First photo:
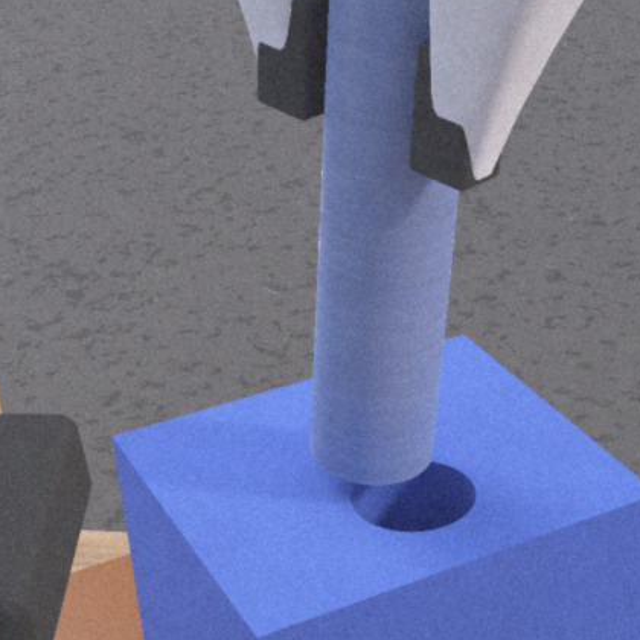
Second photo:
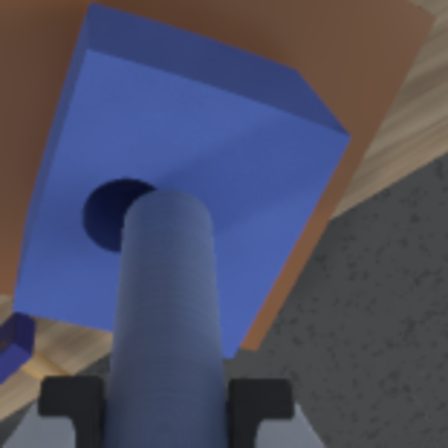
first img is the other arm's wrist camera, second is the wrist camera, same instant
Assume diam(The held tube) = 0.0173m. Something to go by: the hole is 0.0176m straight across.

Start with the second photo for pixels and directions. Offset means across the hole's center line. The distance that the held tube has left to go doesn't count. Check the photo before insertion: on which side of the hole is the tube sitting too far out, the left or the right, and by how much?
The right, 8 mm
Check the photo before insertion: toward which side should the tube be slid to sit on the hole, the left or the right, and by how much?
The left, 8 mm
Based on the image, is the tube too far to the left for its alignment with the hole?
No
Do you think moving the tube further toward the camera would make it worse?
No
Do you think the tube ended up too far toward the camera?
No
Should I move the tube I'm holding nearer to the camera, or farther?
I should move it nearer.
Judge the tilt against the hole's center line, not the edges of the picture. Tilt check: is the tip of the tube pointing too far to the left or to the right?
right
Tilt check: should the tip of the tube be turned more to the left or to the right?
left
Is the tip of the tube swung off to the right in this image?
Yes.
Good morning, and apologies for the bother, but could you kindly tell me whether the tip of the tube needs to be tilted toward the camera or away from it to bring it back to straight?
Away
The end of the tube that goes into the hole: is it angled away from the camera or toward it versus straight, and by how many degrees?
Toward the camera, 1.8°
